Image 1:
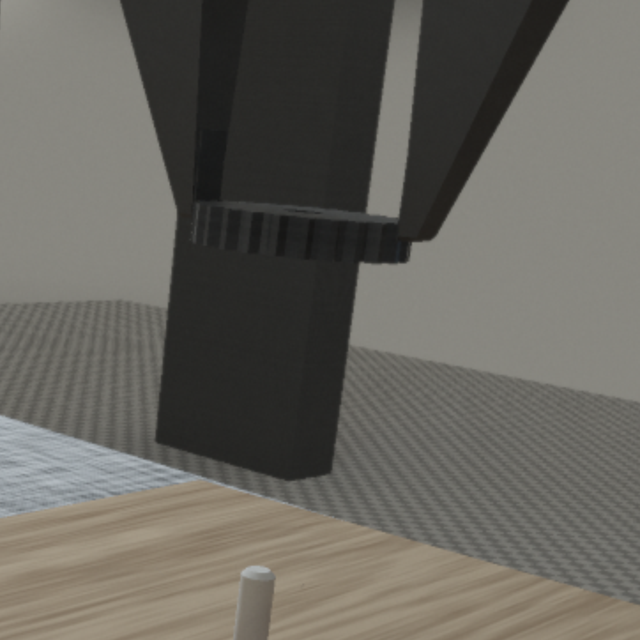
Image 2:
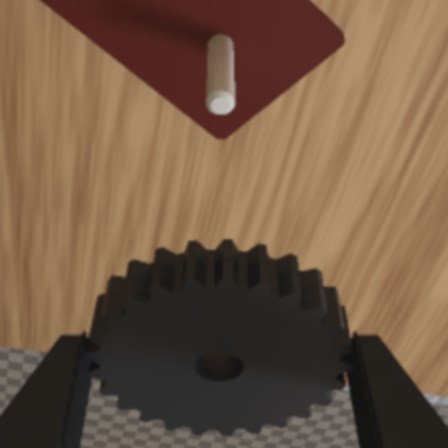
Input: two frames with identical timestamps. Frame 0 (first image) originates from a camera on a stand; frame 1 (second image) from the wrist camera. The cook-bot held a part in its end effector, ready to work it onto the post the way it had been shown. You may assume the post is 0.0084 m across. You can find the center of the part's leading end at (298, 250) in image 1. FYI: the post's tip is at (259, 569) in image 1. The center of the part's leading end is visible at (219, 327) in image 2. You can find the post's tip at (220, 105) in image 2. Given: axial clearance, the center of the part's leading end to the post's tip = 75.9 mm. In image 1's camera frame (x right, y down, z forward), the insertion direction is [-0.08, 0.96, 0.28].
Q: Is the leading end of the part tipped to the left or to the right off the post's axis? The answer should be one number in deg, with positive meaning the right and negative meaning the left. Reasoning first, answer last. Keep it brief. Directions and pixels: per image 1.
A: Leading end at (298, 250)
10 mm back along its center line: (304, 205)
If it were straight, that would be at (304, 205)
The difference has a component of 0.4 px to the right
At about 4.51 px/mm, that's 0.4 / 4.51 = 0.1 mm
Its tail end leans asin(0.1 / 10) = 1° that way, so its leading end points to the left
Final answer: -1
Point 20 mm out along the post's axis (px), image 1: (268, 489)
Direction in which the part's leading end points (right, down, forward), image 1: [-0.08, 0.96, 0.28]
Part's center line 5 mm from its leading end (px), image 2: (219, 350)
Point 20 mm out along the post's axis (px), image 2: (220, 148)
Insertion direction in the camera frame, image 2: [0.00, -0.59, 0.81]
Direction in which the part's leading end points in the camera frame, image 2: [0.01, -0.59, 0.81]
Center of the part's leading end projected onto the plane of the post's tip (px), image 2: (220, 106)
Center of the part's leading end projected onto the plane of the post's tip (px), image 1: (259, 569)
